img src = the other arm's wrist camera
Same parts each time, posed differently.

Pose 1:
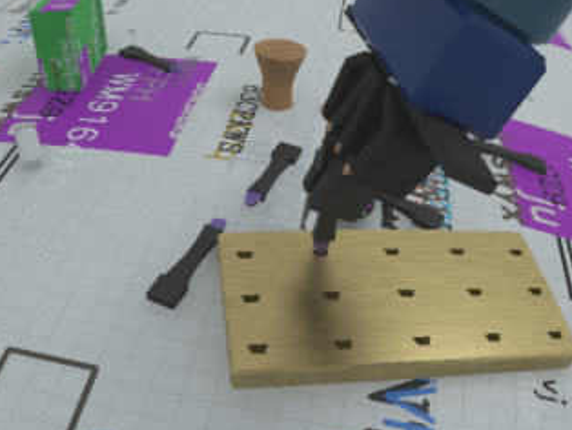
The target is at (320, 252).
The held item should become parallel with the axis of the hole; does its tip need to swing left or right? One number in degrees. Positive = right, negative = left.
0.0
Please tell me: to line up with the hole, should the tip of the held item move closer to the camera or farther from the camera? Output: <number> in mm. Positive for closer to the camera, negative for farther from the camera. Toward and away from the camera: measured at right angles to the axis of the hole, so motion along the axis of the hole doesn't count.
0.0
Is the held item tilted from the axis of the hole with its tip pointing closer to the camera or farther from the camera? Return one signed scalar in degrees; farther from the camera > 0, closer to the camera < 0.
0.0

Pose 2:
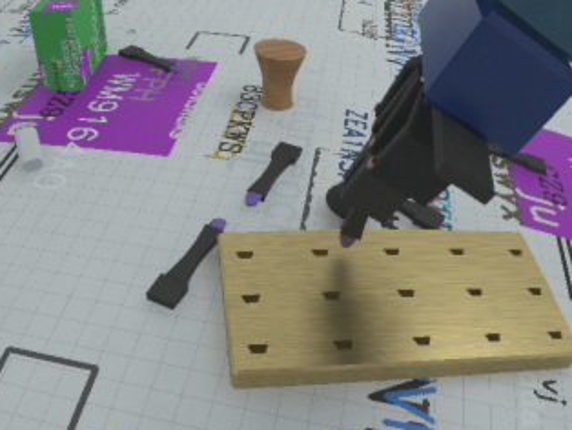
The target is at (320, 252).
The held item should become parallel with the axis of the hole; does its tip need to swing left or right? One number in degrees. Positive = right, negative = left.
8.8
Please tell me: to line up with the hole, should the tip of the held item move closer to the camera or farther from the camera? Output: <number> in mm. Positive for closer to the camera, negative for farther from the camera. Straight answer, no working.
3.6
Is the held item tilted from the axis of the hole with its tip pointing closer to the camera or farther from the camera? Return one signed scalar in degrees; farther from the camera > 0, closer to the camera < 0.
0.2

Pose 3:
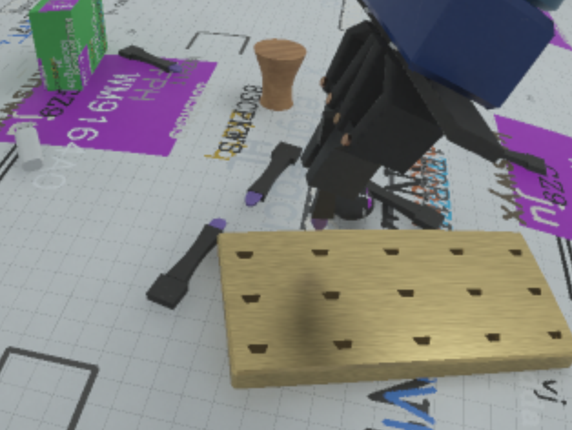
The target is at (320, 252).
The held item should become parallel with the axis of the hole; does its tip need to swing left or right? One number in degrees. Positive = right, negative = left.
1.4
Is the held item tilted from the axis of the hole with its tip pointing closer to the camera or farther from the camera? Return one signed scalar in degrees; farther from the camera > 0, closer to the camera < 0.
1.8

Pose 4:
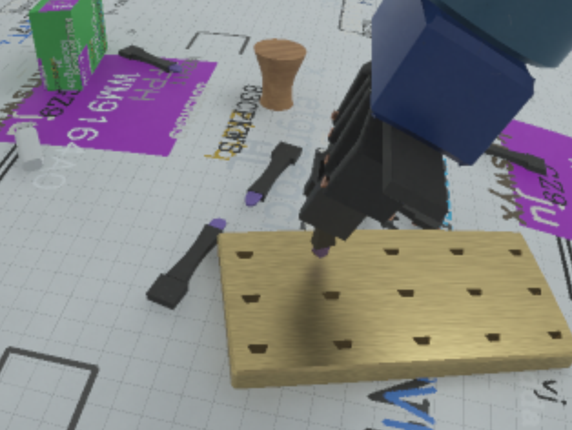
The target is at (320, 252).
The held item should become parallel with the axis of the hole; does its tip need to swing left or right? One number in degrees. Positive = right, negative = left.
-2.0
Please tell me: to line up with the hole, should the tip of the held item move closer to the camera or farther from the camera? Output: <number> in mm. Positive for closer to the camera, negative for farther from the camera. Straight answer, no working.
-4.8
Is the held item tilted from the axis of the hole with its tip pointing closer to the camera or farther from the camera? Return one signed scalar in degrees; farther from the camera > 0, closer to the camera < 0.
5.8

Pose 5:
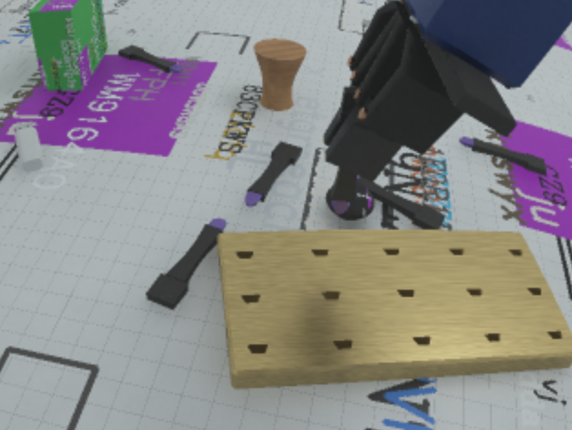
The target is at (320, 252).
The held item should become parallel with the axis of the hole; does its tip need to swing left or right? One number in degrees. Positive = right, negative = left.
0.3
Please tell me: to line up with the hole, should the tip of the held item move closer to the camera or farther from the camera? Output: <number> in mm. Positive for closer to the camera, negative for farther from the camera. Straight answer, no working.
1.8
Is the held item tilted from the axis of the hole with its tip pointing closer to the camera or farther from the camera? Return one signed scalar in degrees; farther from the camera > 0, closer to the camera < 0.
0.9

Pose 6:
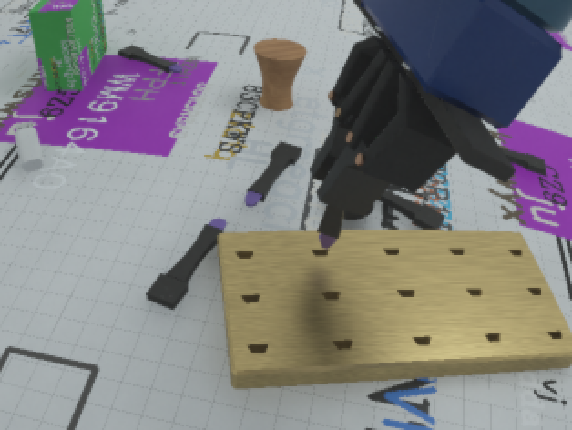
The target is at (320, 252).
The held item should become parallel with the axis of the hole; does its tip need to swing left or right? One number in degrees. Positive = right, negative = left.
3.3
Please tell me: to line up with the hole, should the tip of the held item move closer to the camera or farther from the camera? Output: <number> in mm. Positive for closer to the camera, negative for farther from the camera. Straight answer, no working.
-4.1
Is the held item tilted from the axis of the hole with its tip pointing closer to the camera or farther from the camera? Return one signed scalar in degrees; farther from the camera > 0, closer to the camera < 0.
-4.5

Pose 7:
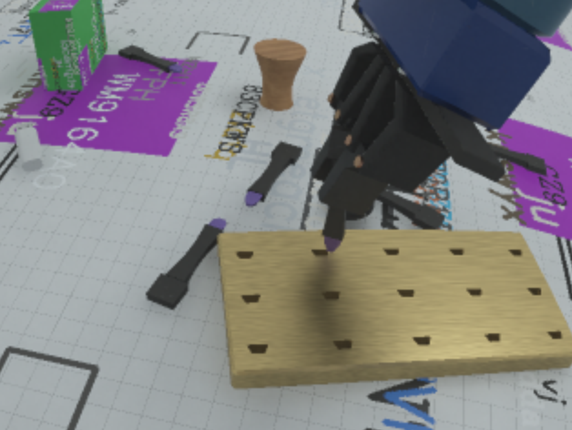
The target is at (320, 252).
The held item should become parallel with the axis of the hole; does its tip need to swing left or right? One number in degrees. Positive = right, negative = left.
-1.6
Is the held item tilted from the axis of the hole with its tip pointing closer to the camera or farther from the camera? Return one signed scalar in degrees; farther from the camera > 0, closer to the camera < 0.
-7.7
